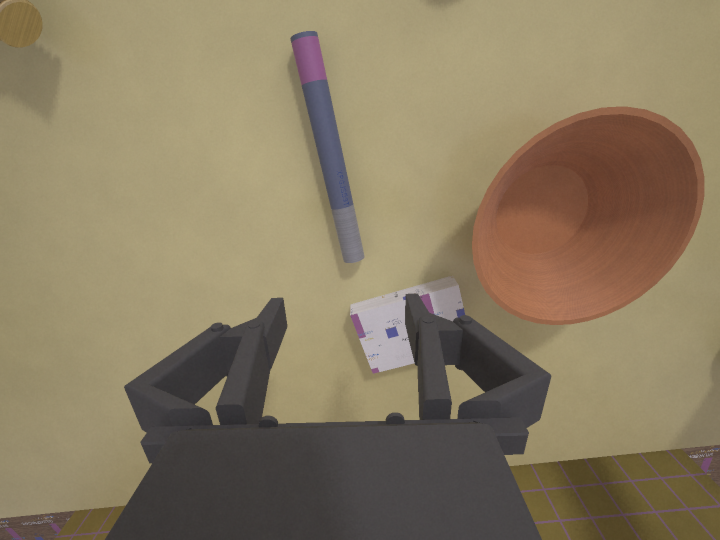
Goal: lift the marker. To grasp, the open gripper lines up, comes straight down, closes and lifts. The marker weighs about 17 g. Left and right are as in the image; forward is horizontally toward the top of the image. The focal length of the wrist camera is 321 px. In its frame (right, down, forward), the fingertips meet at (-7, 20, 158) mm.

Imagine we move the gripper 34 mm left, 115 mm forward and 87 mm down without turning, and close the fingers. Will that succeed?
Yes

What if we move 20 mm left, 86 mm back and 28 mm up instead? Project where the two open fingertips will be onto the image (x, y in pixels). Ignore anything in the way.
(251, 483) and (365, 480)

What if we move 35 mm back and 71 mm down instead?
(310, 303) and (389, 300)

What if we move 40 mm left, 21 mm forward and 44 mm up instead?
(135, 326) and (307, 320)

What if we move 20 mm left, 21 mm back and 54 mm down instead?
(276, 297) and (363, 295)

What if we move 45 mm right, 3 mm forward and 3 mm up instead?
(377, 309) and (500, 306)

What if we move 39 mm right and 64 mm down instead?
(363, 263) and (450, 261)

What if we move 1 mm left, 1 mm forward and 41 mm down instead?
(298, 276) and (395, 273)

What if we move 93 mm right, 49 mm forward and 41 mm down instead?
(463, 196) and (571, 193)
